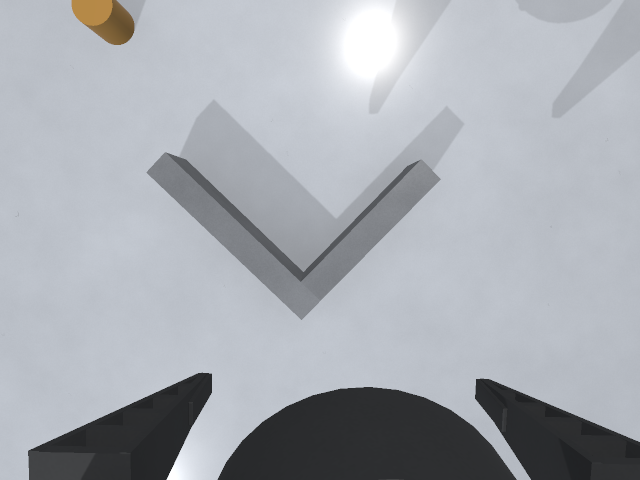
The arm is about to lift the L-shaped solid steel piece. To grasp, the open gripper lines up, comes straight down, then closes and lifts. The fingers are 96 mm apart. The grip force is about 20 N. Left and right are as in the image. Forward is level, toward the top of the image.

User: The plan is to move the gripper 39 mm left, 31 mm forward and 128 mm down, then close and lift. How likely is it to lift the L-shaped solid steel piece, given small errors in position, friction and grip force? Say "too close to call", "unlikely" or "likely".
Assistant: unlikely

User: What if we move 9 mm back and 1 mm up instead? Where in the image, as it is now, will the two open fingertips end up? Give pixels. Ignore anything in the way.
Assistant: (211, 407) and (476, 413)

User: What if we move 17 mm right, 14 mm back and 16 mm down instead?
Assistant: (265, 398) and (500, 403)
